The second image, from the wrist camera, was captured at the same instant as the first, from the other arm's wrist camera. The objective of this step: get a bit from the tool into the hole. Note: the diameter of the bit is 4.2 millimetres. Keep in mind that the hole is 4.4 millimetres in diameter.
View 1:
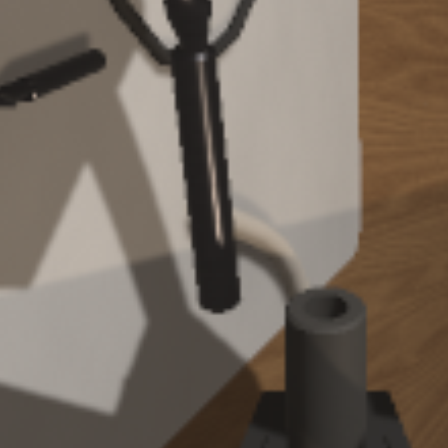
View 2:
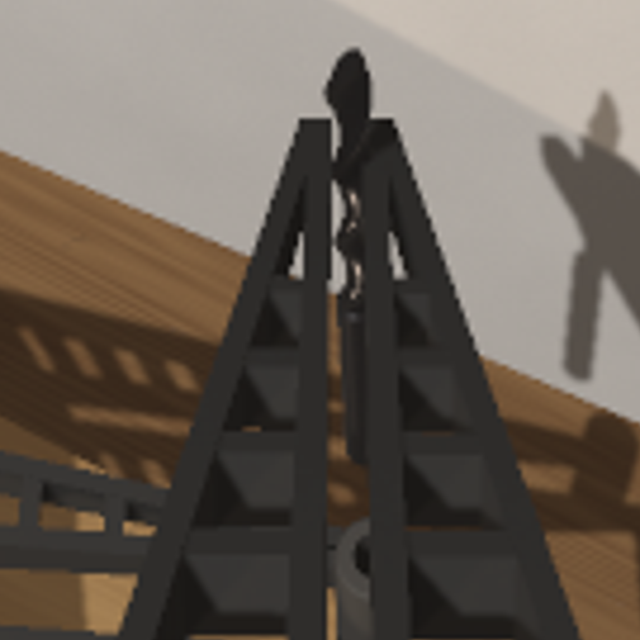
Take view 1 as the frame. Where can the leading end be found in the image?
[220, 303]
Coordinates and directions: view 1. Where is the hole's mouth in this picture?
[325, 306]
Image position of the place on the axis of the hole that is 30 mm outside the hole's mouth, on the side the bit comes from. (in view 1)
[325, 23]
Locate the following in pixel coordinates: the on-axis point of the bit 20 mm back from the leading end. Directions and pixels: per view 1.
[200, 121]
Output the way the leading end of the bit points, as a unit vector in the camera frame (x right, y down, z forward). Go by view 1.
[0.06, 0.92, 0.39]
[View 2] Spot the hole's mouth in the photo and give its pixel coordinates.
[375, 556]
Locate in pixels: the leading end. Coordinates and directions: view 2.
[365, 449]
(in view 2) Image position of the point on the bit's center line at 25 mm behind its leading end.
[358, 313]
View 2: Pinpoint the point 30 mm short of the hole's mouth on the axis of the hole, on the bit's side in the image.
[378, 416]
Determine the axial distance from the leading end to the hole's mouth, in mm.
1.0 mm
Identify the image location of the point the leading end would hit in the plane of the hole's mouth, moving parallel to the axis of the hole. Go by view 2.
[365, 453]
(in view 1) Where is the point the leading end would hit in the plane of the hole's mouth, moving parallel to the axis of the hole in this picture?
[220, 311]
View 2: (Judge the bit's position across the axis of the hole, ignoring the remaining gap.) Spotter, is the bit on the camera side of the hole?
No
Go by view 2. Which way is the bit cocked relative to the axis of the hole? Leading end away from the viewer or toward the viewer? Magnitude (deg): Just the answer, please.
Toward, 3.6°
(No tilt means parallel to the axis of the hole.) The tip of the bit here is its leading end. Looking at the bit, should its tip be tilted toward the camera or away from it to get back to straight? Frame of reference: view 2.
away
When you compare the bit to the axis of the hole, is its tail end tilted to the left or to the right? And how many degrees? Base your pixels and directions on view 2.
Left, 1.9°
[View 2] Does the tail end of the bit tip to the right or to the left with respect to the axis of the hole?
Left
